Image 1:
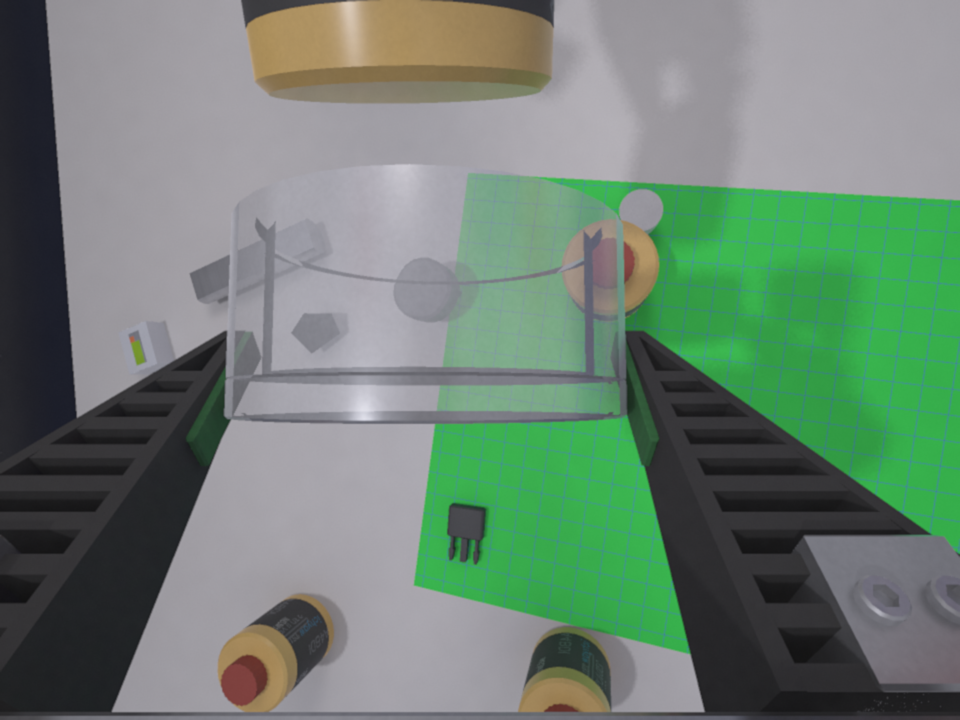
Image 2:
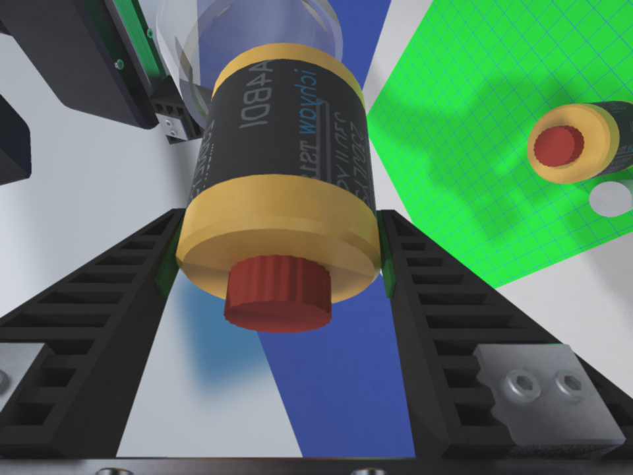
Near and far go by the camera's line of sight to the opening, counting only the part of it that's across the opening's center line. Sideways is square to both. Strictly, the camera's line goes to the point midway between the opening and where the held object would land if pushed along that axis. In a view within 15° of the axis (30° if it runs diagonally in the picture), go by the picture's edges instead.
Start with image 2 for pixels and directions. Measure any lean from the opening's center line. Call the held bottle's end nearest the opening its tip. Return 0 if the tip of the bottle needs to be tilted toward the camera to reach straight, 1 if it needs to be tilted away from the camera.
0
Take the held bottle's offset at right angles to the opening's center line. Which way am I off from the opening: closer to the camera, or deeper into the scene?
Closer to the camera.
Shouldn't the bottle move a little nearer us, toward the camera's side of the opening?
No
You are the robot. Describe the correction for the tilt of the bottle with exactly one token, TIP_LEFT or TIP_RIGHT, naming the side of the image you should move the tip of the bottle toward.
TIP_LEFT
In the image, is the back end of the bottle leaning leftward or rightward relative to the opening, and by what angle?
Leftward, 24°
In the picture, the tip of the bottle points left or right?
right
